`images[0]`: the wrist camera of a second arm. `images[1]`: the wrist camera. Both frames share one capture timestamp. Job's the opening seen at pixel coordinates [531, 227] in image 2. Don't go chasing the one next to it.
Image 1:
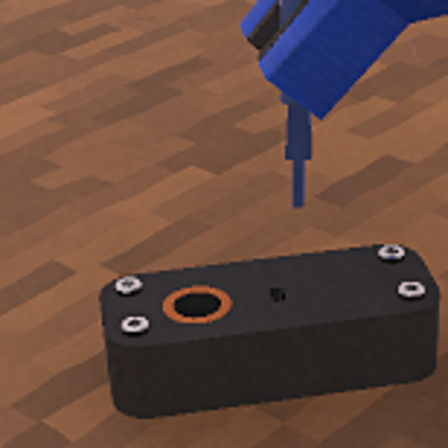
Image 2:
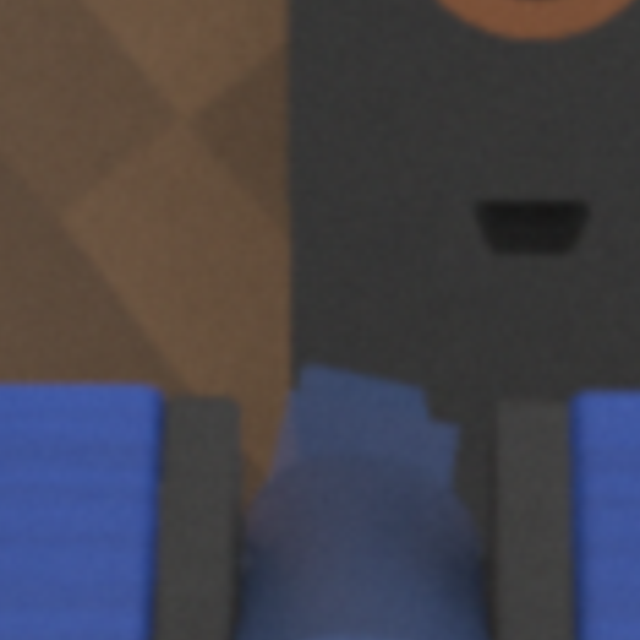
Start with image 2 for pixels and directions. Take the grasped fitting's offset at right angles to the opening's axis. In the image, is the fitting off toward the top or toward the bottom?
Bottom
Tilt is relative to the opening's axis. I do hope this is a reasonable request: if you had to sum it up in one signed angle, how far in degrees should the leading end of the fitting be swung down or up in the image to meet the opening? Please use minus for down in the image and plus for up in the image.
-2.3°
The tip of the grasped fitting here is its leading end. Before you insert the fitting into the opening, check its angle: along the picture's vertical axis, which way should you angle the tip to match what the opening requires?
Down
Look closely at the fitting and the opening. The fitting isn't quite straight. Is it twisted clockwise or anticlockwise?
clockwise
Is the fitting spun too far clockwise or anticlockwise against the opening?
clockwise
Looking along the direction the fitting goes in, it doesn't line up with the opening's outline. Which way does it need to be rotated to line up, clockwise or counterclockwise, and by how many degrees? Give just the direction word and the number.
counterclockwise 13.2
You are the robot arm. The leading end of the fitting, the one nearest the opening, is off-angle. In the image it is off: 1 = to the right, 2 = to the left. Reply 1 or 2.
2
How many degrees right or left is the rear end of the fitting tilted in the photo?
3.3° right.
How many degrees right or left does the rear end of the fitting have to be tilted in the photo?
3.3° left.
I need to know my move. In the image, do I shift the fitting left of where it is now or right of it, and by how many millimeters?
Right of it, 7 mm
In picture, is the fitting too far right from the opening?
No
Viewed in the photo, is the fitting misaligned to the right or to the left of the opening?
Left
